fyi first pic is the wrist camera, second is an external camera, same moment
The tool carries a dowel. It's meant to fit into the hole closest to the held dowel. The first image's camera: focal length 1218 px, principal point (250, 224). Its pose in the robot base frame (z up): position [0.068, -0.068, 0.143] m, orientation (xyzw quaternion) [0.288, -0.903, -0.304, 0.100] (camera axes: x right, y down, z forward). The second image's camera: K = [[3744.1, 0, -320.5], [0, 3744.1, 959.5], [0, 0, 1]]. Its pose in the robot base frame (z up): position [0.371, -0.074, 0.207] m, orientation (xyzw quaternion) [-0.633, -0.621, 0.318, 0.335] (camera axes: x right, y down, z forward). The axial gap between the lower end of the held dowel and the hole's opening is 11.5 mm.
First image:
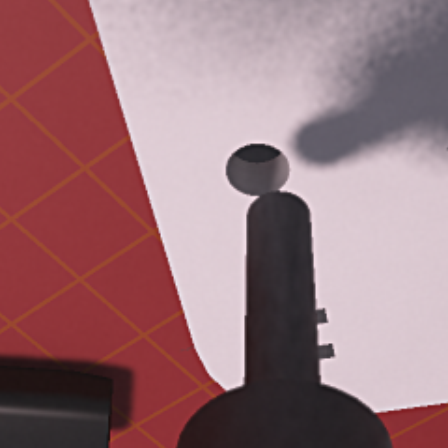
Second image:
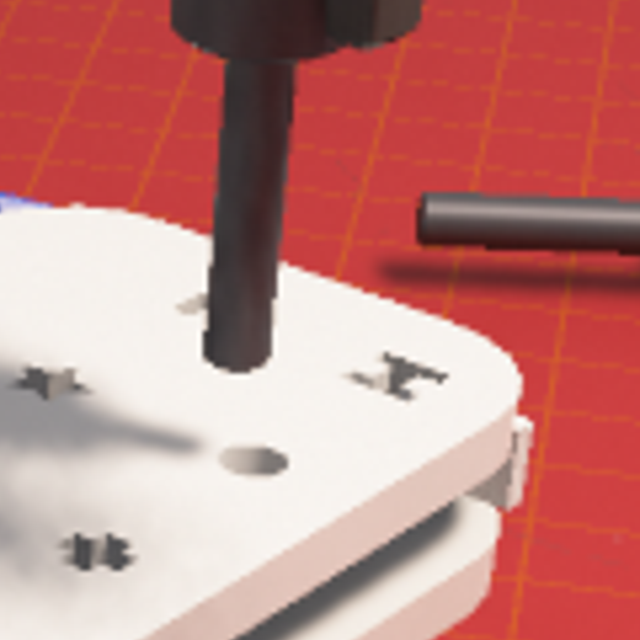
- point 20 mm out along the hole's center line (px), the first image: (259, 278)
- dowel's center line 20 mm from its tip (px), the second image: (251, 181)

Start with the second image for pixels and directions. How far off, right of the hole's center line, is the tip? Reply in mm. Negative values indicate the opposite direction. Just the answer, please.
-2.9

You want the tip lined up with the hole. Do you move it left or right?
right
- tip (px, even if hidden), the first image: (278, 215)
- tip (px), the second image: (236, 359)
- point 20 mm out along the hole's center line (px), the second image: (272, 285)
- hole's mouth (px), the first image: (257, 170)
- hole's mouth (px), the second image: (253, 460)

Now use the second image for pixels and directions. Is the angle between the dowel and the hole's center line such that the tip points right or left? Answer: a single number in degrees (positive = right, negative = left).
1.1
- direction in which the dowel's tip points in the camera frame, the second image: [0.01, 0.80, 0.60]

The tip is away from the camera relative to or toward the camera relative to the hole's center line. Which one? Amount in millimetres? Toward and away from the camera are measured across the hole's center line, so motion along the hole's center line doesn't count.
0.1 mm away
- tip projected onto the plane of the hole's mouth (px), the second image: (225, 457)
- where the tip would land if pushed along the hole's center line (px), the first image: (276, 156)
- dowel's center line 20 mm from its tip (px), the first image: (281, 332)

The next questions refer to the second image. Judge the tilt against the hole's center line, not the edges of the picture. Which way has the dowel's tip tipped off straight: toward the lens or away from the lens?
Away from the lens, by 2.2°.

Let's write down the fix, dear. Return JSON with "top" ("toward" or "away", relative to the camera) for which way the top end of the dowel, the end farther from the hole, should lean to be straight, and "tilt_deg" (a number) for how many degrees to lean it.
{"top": "away", "tilt_deg": 2.2}

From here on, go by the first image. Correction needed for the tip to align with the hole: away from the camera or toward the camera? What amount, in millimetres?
1.9 mm away

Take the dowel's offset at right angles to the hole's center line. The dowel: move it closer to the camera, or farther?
Farther
